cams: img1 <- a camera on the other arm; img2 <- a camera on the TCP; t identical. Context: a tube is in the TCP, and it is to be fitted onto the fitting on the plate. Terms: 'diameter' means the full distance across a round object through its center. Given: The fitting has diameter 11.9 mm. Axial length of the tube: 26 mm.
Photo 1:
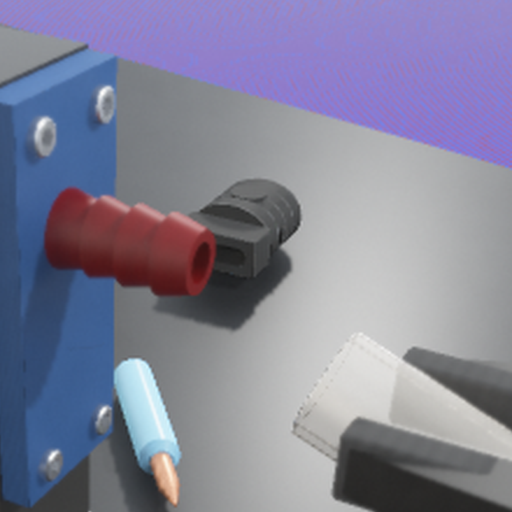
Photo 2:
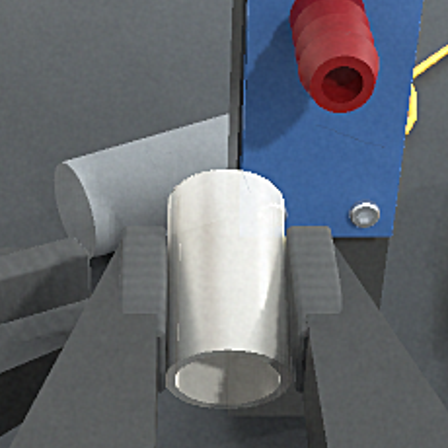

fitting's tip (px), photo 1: (200, 262)
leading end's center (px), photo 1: (324, 382)
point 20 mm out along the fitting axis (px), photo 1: (333, 296)
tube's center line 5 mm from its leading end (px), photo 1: (357, 404)
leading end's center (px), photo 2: (225, 203)
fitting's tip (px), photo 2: (342, 84)
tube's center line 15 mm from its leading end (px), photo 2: (226, 303)
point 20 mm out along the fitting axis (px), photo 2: (359, 159)
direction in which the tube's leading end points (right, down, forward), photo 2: [0.01, -0.84, 0.54]
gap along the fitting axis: 26 mm
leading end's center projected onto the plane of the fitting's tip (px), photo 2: (219, 102)
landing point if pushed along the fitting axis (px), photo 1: (140, 330)
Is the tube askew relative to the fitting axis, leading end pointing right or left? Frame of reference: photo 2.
right
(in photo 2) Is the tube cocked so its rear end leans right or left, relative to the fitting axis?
left
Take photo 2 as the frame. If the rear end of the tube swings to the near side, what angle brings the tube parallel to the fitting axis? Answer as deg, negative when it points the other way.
19.5
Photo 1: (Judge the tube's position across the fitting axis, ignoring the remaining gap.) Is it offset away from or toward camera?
Toward
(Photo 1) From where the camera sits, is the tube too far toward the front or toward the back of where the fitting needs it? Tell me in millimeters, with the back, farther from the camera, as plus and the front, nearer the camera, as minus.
-14 mm
